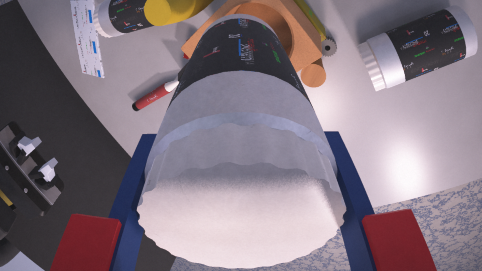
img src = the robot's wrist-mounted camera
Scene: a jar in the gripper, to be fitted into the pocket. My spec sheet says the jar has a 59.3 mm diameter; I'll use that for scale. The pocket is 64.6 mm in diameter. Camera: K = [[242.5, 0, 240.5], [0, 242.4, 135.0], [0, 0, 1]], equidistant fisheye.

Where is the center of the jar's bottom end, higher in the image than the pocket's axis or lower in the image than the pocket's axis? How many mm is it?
higher, 0.1 mm
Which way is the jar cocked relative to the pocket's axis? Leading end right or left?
left
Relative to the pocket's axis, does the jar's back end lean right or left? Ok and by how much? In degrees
right, 17 deg
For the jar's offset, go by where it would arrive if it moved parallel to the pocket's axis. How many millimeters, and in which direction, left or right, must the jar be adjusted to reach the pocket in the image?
2.2 mm, right
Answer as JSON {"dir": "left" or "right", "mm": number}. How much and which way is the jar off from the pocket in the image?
{"dir": "left", "mm": 2.2}
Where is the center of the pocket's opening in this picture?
(253, 40)
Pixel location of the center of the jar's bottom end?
(239, 53)
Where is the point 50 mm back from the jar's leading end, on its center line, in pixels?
(239, 84)
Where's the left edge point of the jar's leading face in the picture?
(201, 53)
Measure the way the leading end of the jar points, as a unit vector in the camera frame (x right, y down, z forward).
[-0.01, -0.63, 0.78]
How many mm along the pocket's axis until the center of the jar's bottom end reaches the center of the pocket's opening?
33.4 mm
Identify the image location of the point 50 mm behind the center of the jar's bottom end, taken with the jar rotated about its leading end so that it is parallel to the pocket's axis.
(213, 84)
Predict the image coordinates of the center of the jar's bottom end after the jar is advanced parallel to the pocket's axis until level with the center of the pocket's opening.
(250, 40)
